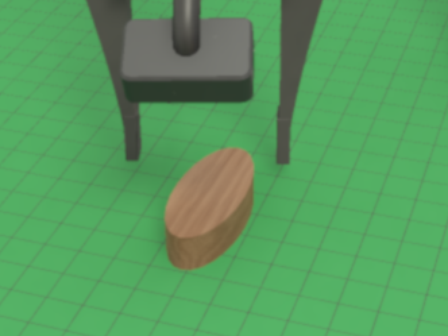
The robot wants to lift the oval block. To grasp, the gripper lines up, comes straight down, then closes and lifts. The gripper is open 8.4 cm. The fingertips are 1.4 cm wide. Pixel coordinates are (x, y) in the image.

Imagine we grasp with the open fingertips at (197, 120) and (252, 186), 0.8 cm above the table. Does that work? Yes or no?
No
